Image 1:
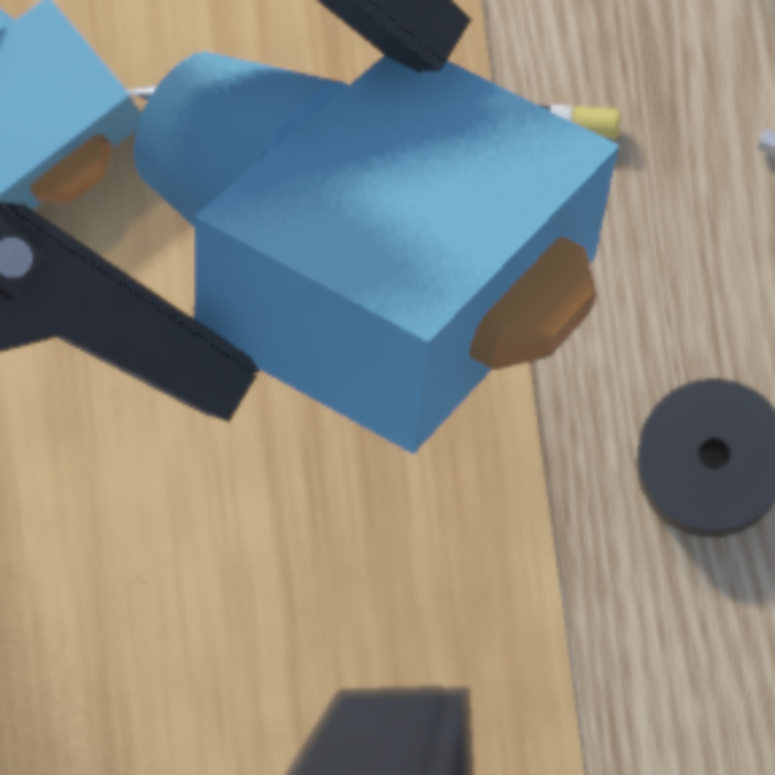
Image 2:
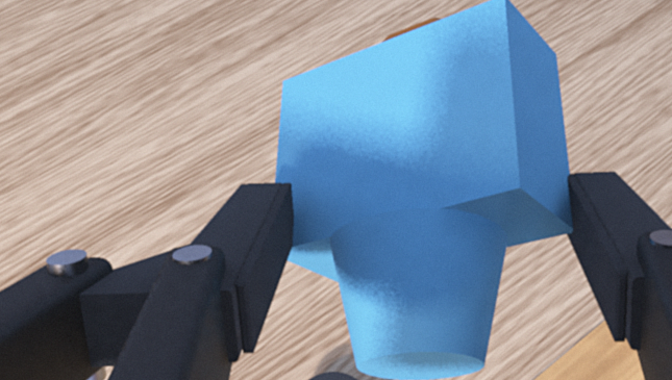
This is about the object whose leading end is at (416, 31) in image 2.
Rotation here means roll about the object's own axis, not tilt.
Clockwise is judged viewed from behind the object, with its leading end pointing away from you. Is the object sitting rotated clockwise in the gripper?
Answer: No

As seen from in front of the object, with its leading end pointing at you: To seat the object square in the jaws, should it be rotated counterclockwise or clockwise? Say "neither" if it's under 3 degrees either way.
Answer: Counterclockwise

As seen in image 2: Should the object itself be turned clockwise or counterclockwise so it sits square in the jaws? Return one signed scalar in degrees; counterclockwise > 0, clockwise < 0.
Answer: -31
